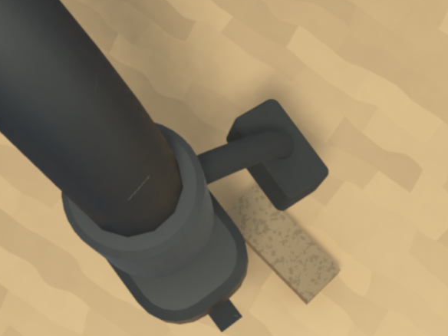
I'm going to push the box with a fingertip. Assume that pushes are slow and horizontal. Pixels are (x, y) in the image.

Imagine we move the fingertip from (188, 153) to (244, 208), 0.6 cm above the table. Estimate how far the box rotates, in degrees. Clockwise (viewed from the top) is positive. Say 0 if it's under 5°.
0
